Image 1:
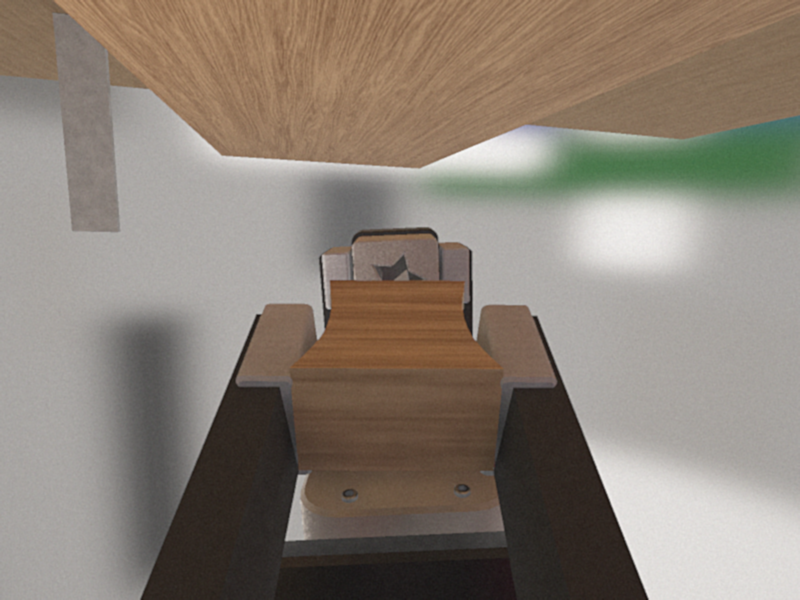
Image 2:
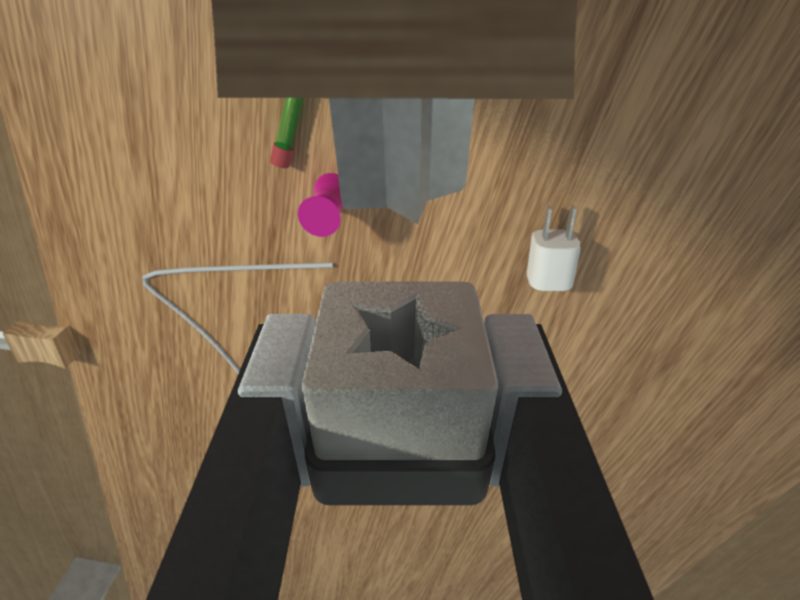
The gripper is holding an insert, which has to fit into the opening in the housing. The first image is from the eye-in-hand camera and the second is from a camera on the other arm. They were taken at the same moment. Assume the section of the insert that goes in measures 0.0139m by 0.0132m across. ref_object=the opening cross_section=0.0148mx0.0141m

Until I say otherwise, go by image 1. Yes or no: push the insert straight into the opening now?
No. Swing the insert's back end 8° up in the image, pivoting on its leading end. Twist it 3° counterclockwise, as seen from its back end. Then guide it straight in.
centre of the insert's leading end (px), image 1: (397, 296)
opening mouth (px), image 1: (396, 280)
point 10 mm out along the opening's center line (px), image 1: (396, 287)
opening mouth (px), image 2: (400, 327)
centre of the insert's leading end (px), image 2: (399, 189)
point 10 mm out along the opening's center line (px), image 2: (400, 267)
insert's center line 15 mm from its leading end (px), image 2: (397, 40)
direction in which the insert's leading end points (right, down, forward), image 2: [0.01, 0.71, 0.71]
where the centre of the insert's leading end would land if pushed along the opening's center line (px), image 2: (399, 327)
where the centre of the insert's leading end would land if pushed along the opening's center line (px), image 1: (396, 280)
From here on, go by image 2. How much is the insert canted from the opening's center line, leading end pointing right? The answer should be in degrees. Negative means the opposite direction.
1
